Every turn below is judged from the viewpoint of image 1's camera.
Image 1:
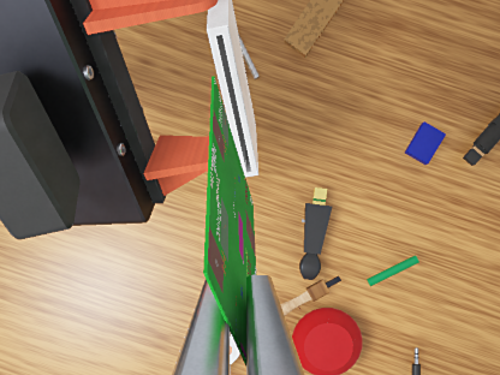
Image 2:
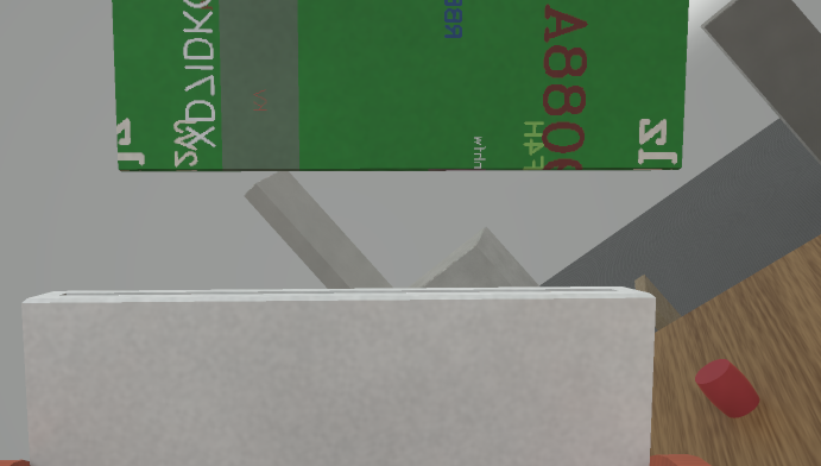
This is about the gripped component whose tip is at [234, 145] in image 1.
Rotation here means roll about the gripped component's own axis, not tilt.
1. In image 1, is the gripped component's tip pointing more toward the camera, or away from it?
Away

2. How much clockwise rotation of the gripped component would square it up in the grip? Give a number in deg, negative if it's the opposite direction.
15
